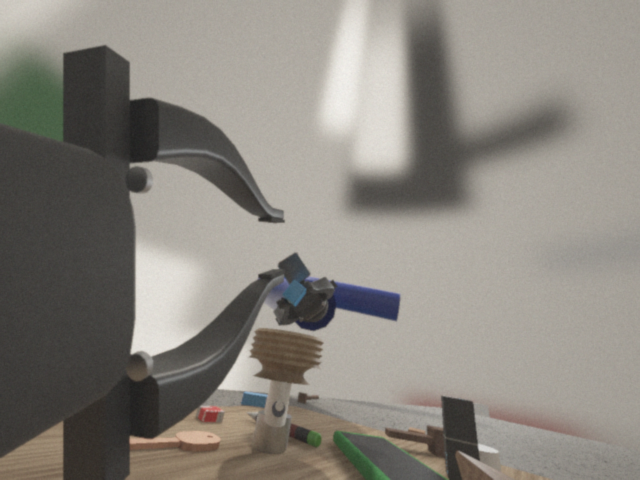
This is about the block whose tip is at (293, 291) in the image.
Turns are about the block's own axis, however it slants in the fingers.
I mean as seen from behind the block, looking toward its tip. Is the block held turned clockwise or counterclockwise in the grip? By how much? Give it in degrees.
19° clockwise
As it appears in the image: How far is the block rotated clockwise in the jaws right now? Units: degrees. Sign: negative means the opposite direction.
-19
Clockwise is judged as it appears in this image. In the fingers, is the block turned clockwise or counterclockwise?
Counterclockwise
